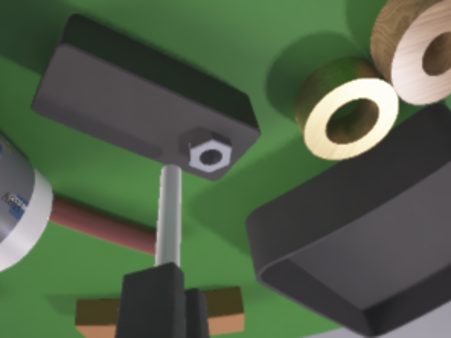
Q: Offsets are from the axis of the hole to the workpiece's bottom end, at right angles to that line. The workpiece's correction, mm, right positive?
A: 13.8 mm
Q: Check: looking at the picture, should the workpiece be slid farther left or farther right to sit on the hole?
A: Farther right
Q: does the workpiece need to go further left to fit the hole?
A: no
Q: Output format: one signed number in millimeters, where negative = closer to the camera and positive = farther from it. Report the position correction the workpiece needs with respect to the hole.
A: -3.2
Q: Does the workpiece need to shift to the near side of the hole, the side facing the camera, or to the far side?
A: near
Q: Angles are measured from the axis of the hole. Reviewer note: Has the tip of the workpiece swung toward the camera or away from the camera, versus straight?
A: The tip has swung 2° away from the camera.
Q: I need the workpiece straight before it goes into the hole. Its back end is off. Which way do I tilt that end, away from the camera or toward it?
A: Away from the camera.
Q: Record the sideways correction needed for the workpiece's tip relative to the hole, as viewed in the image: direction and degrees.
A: Left, 4°
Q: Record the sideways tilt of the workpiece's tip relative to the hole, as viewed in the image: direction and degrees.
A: Right, 4°
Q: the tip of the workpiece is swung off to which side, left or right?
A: right
